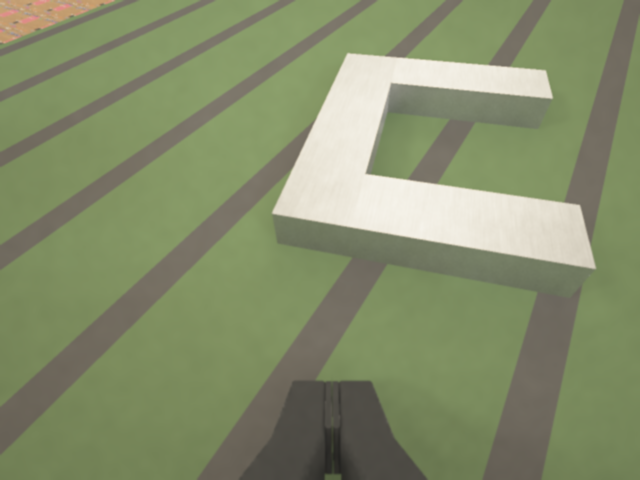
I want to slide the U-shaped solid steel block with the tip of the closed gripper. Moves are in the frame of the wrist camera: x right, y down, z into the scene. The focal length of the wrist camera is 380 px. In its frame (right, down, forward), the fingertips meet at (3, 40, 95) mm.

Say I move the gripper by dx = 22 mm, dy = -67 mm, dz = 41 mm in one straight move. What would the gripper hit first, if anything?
The U-shaped solid steel block

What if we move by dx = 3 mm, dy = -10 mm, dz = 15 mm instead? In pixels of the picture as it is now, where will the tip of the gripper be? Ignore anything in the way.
(339, 343)

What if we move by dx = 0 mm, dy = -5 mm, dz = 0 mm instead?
(332, 379)

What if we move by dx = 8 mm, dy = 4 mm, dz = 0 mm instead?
(365, 417)

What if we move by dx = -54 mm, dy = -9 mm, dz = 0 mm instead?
(116, 365)

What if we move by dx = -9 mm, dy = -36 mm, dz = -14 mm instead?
(291, 258)

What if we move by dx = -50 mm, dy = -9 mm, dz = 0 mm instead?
(133, 363)

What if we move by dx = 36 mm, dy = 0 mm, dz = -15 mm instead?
(504, 430)
